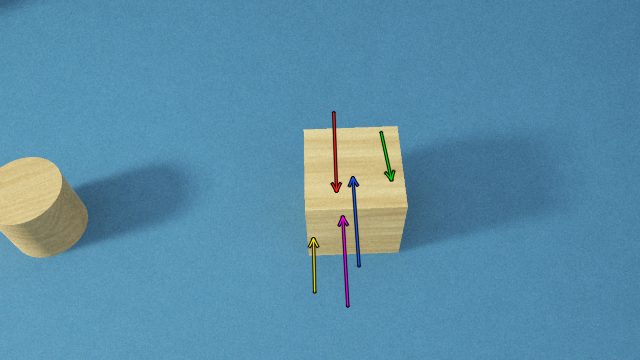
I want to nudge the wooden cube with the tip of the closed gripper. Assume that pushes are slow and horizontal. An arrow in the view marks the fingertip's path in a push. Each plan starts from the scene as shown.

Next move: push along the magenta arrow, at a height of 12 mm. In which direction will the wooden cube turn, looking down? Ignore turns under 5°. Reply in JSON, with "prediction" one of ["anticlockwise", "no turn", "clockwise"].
{"prediction": "clockwise"}

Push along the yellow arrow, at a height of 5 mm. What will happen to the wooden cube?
It slides, and turns clockwise by about 30° (seen from above).
